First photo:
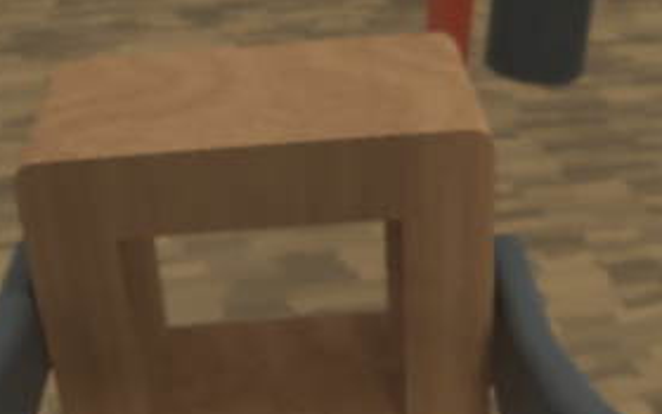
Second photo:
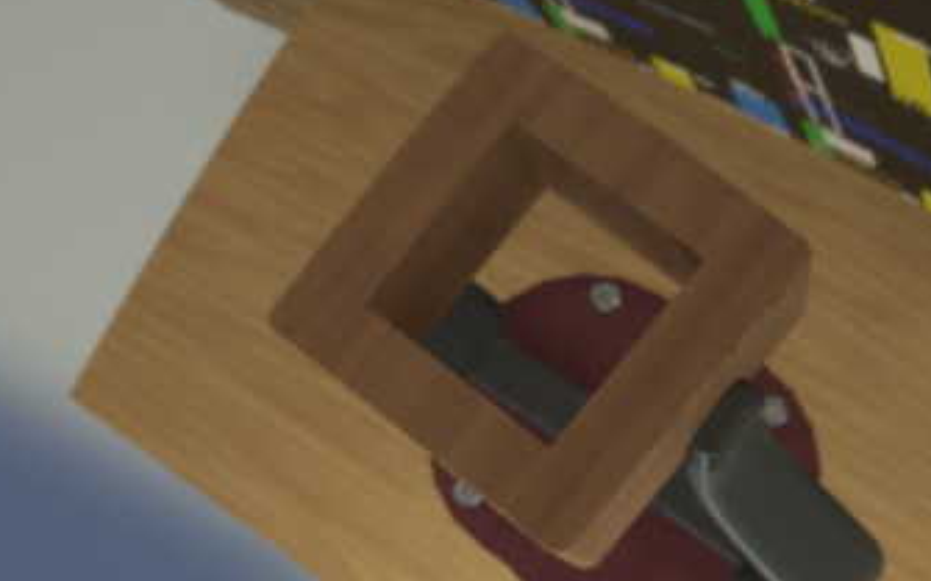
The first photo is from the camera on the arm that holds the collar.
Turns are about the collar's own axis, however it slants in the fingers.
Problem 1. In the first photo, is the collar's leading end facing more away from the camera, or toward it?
away
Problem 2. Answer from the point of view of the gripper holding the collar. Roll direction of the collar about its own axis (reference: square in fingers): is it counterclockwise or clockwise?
counterclockwise
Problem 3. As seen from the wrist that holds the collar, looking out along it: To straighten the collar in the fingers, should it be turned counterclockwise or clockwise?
clockwise
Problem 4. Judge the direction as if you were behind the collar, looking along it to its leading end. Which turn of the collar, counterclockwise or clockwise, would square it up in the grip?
clockwise
